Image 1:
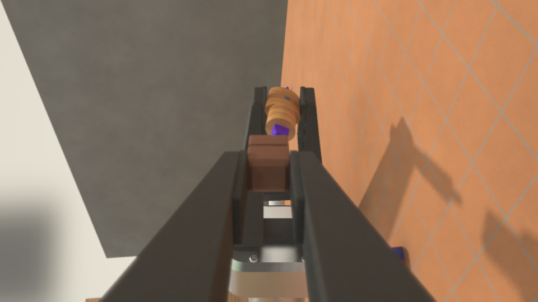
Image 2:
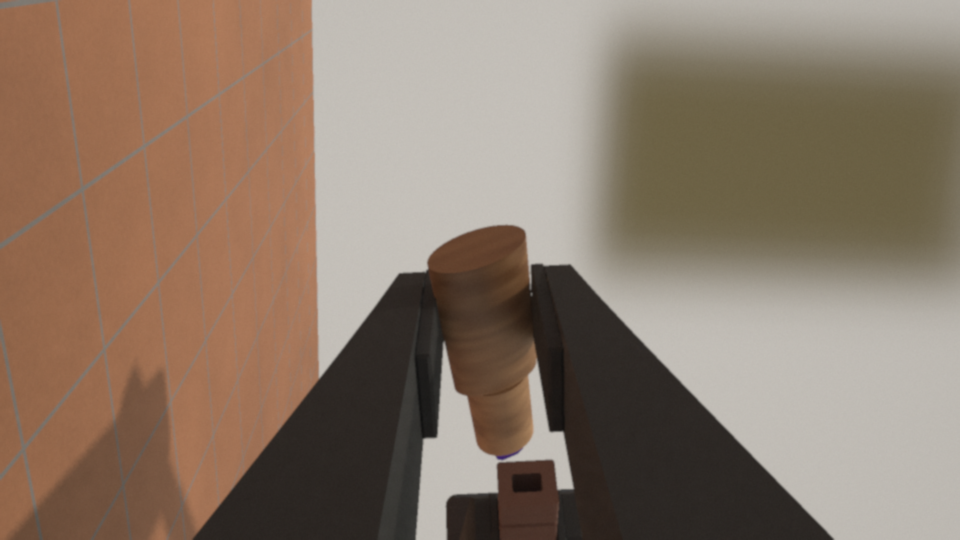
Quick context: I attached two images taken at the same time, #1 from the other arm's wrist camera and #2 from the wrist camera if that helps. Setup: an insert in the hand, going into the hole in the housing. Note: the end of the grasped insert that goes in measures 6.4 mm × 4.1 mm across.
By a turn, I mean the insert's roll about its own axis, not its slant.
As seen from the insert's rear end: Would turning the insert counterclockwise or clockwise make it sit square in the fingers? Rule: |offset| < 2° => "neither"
Clockwise

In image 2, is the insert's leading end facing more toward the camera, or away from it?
Away

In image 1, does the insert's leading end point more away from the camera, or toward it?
Toward
